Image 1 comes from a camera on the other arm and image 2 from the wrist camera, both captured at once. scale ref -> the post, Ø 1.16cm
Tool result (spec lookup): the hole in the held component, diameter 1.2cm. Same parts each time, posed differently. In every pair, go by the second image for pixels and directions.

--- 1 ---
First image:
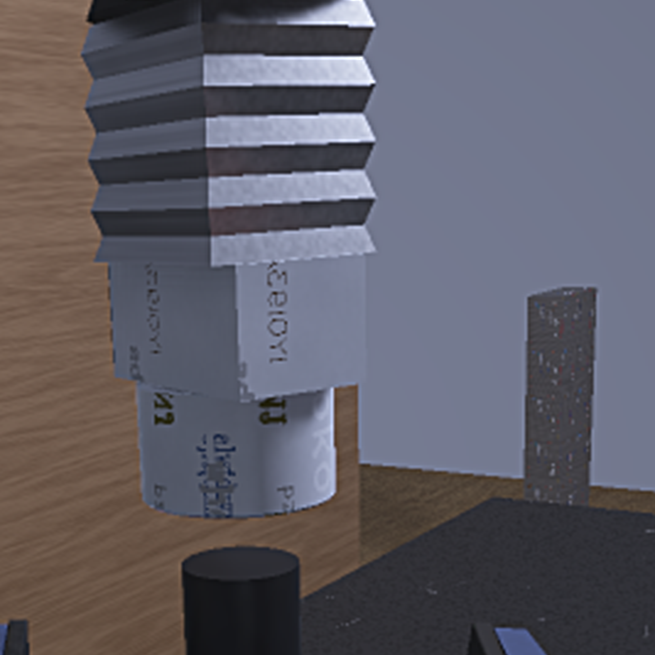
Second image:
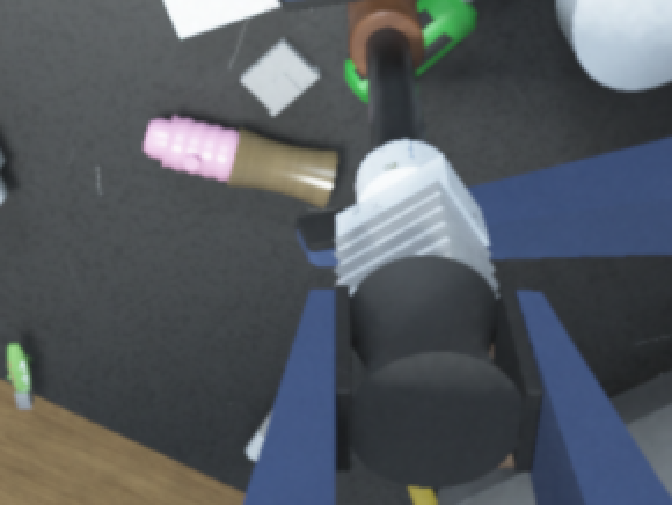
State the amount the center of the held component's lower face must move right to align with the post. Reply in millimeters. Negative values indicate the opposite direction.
0.0
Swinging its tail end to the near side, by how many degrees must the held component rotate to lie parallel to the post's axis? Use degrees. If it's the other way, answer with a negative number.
0.0

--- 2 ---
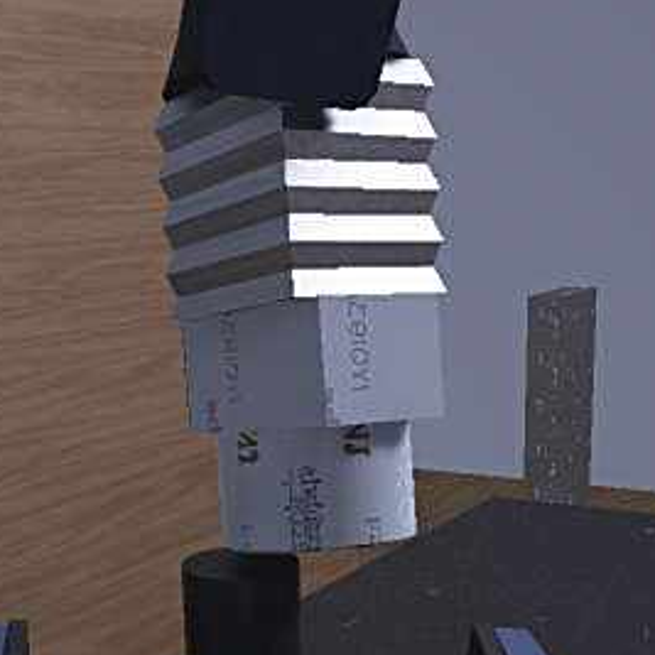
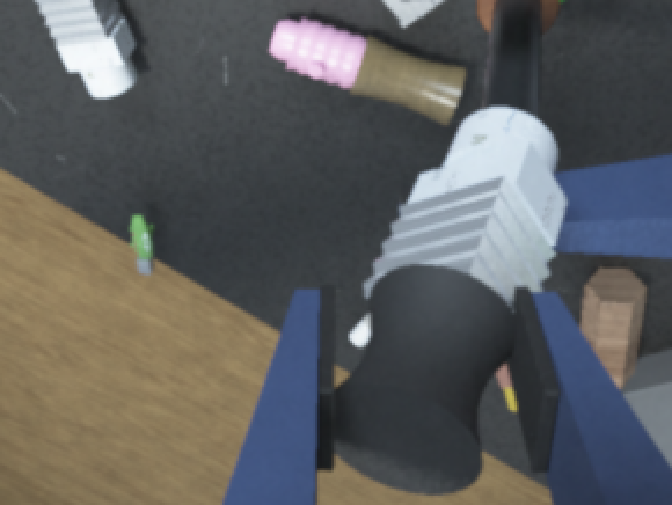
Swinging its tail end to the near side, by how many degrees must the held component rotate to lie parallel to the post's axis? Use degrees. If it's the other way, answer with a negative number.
1.9

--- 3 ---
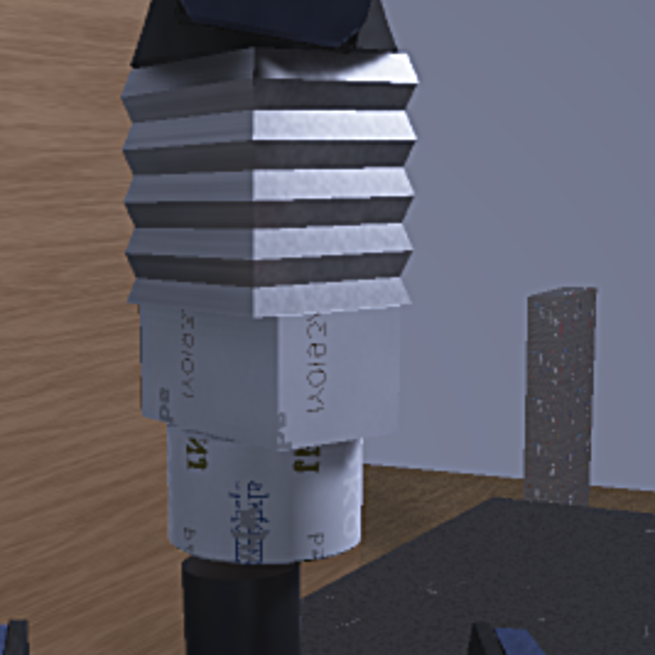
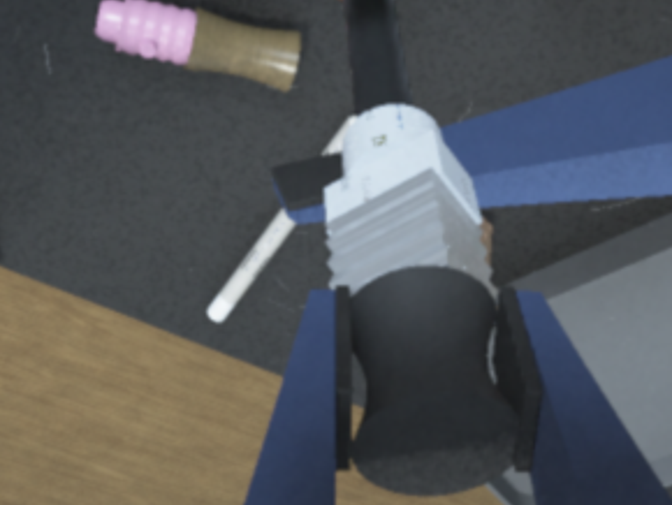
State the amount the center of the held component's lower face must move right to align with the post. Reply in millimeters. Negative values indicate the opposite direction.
-0.5
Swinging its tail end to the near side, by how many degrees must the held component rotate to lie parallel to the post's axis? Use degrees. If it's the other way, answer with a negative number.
-1.6
